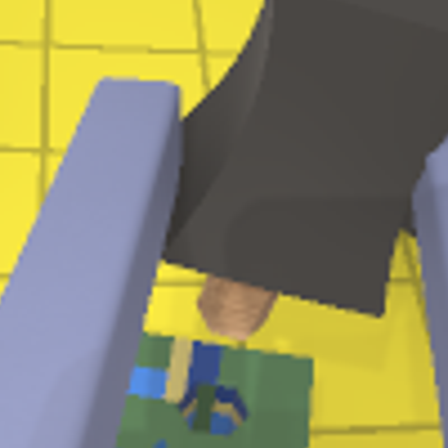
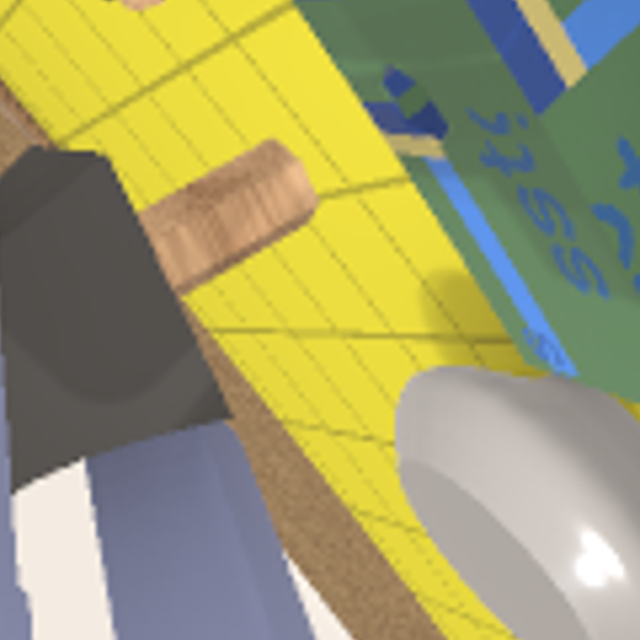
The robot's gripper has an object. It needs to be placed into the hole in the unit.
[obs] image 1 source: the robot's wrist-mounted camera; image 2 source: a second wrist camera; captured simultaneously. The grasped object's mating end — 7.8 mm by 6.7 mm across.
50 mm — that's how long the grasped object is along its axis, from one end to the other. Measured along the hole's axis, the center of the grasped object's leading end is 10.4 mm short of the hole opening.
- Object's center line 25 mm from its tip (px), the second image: (31, 328)
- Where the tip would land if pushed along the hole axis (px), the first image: (220, 373)
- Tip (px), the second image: (293, 178)
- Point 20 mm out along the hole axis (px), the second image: (233, 263)
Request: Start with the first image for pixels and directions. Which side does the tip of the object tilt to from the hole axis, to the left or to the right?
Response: Left
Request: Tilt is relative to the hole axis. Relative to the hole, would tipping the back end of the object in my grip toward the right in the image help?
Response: No
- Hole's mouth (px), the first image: (213, 407)
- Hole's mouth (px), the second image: (412, 105)
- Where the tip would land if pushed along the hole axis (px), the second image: (382, 101)
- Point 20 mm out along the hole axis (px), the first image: (232, 289)
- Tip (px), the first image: (229, 314)
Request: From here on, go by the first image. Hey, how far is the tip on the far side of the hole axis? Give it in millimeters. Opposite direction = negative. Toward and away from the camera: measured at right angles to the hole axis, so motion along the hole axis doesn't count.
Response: 5
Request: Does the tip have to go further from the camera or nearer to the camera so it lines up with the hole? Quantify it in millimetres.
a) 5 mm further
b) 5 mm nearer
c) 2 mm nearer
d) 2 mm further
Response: b
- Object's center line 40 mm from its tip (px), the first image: (362, 40)
